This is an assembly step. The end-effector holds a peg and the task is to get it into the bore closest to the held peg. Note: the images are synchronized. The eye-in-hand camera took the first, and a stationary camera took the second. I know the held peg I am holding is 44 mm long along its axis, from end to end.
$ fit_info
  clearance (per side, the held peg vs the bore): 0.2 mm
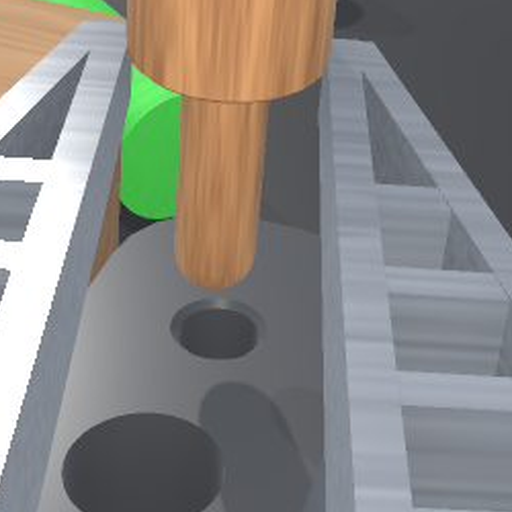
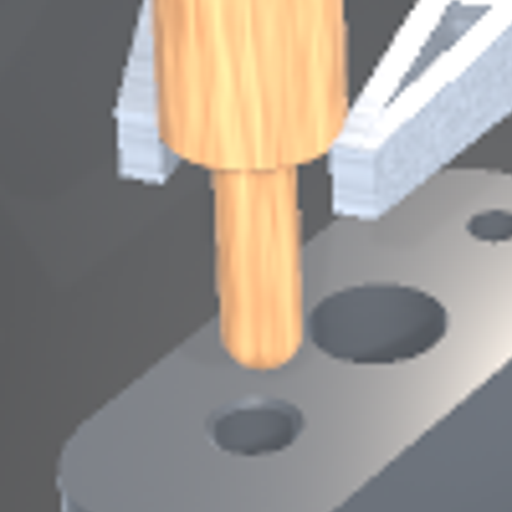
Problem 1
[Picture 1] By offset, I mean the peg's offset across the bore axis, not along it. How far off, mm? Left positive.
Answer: 0.9 mm
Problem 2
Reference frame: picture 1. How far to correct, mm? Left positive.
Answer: -0.9 mm
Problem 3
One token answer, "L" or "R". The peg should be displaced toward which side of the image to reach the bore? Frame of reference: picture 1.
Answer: R
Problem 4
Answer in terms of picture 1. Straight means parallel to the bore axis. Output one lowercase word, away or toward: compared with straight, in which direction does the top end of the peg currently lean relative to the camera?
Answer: toward
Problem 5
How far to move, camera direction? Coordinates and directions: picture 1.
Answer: 1.1 mm away from the camera.
